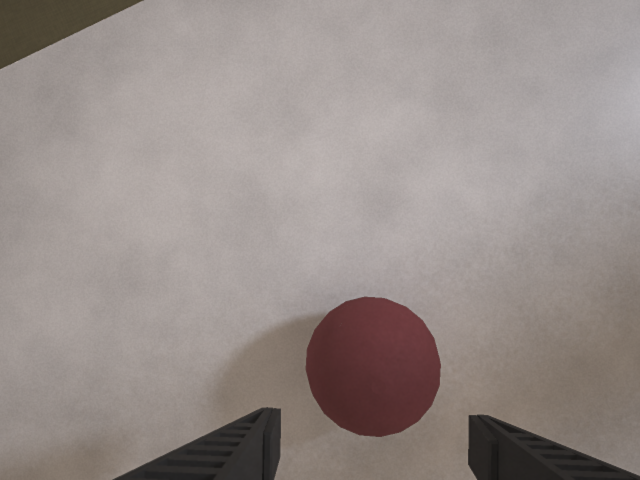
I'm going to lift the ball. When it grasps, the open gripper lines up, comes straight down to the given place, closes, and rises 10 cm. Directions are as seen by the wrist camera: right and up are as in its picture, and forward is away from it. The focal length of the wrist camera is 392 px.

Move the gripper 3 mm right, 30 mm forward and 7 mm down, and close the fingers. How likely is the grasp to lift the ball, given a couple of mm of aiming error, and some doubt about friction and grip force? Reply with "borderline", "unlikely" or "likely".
borderline

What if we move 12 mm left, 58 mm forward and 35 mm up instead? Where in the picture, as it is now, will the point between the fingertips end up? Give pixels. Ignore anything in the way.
(325, 281)
